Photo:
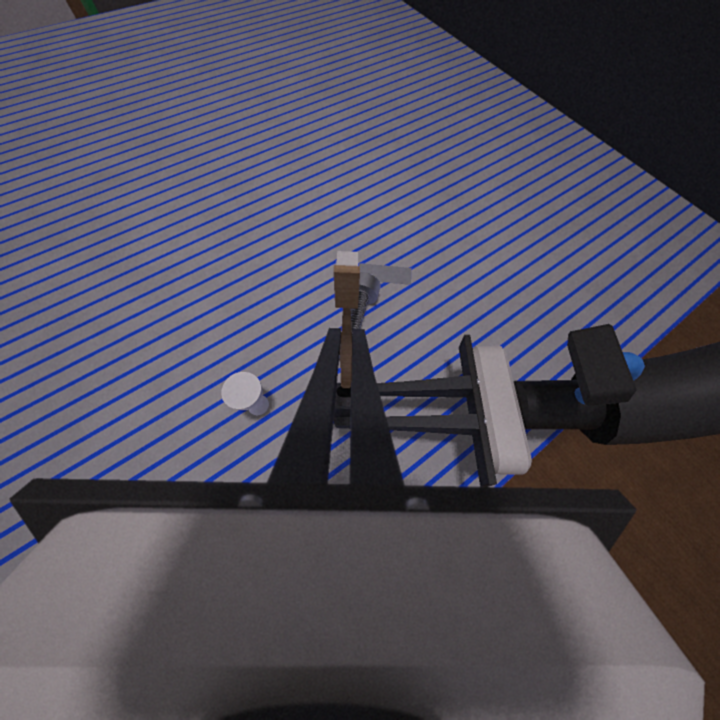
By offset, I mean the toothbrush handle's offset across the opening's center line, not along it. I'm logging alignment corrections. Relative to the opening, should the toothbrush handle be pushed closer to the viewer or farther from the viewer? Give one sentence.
It should be pushed closer to the viewer.
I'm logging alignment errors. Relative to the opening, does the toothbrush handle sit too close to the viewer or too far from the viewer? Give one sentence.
It sits too far from the viewer.
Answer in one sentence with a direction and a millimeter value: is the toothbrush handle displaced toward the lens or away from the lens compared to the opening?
It is displaced 3.1 mm away from the lens.
